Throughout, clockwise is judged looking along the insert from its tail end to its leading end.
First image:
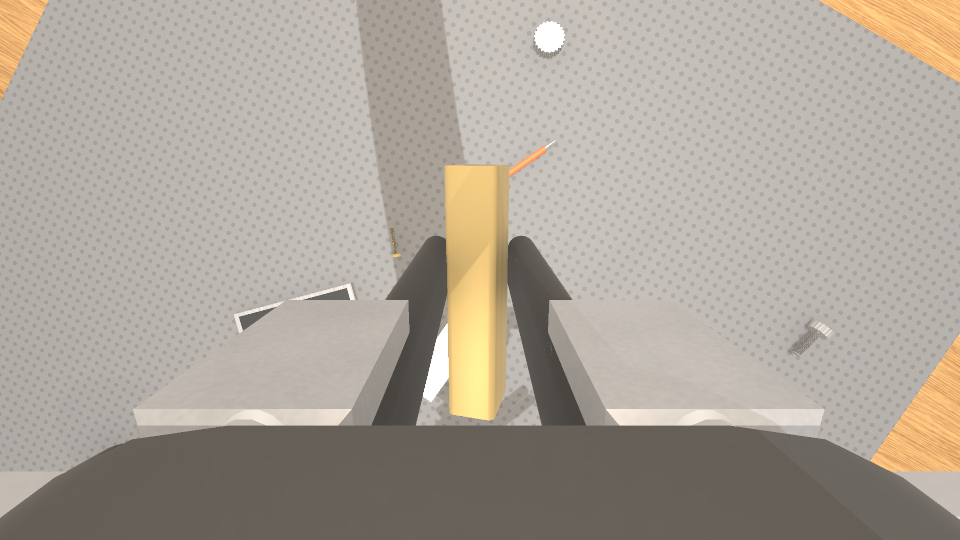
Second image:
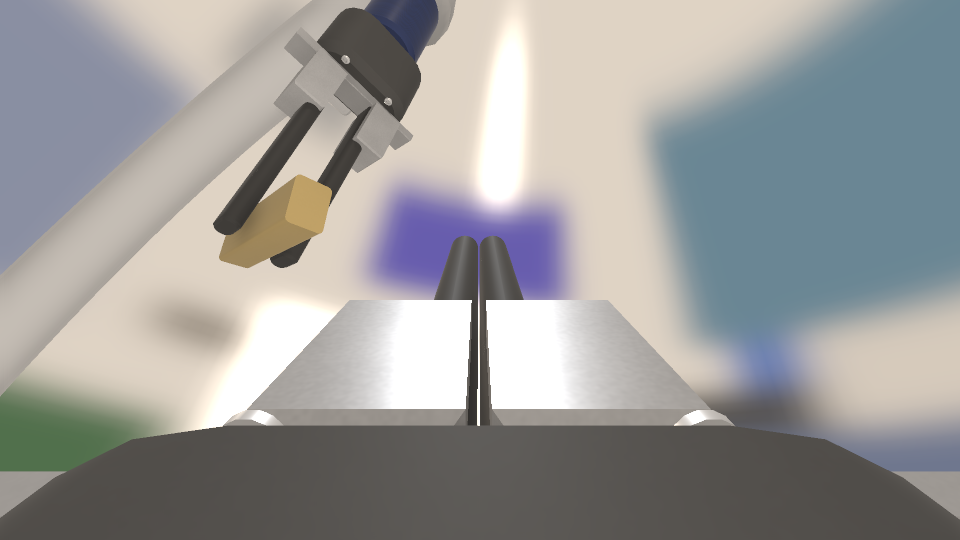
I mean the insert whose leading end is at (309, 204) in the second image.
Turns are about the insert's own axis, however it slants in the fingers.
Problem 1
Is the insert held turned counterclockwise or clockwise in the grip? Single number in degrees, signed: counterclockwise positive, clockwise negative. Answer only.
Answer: -15
